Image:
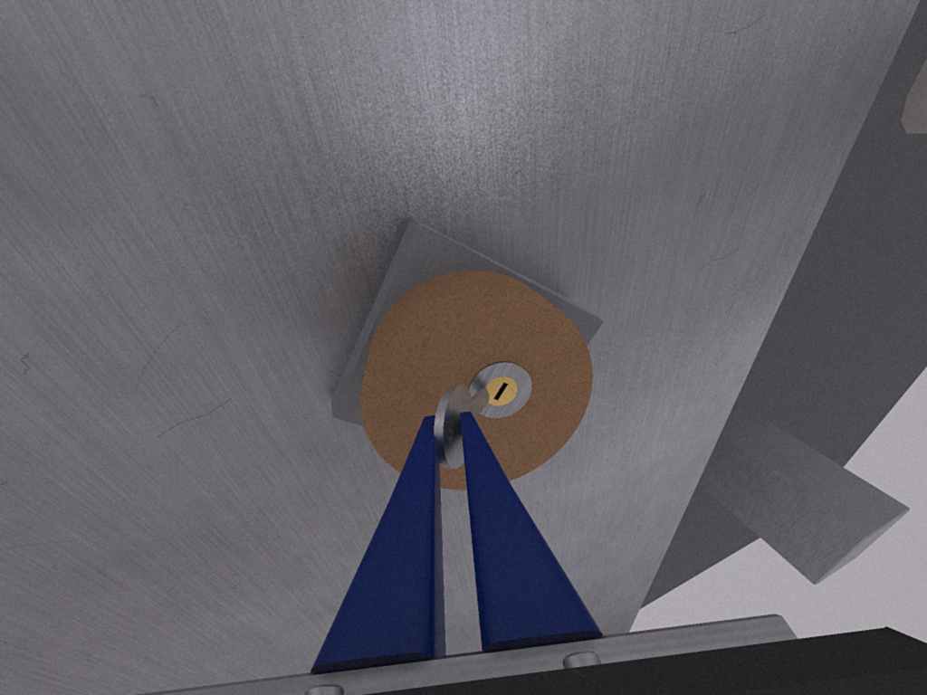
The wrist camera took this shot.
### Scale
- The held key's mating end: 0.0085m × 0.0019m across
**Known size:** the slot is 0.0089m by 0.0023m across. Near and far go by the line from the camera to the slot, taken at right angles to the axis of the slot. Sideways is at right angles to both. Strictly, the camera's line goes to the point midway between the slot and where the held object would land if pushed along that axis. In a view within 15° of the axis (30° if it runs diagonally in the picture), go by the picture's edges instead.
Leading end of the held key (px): (487, 396)
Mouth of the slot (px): (500, 391)
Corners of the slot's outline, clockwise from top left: (503, 382), (508, 383), (497, 400), (493, 398)
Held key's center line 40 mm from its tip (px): (447, 433)
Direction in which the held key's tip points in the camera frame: [0.37, -0.15, 0.92]
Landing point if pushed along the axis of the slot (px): (485, 393)
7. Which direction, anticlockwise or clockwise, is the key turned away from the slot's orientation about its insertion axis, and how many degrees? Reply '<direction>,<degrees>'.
anticlockwise,33
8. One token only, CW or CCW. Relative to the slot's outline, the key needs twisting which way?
CW
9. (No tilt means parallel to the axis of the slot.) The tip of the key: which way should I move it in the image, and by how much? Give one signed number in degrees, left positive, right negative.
22°
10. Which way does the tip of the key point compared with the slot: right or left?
Right
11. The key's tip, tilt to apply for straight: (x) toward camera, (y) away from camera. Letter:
x
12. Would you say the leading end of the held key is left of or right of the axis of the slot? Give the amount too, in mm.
Left, 6 mm
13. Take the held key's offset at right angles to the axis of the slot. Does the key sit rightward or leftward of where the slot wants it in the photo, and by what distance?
Leftward, 6 mm
